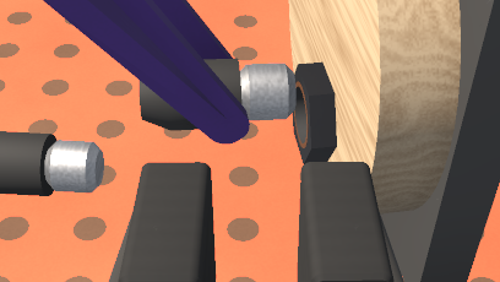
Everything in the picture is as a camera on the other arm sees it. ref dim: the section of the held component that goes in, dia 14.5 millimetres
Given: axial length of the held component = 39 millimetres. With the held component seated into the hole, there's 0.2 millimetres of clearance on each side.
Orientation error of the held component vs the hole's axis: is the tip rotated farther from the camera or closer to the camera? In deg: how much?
3 degrees closer
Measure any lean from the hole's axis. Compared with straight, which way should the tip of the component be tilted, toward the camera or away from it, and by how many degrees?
Away from the camera, 3°
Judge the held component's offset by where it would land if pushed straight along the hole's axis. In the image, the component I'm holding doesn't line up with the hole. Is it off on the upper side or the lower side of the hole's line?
upper
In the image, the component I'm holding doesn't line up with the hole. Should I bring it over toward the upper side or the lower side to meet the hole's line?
lower
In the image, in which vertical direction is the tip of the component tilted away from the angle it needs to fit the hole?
Down
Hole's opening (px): [300, 115]
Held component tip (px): [293, 90]
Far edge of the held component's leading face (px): [290, 91]
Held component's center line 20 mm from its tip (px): [215, 94]
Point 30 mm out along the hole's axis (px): [184, 125]
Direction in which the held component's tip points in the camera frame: [0.99, -0.05, 0.11]
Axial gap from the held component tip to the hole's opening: 1.2 mm
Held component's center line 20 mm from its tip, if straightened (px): [216, 97]
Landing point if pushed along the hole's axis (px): [298, 90]
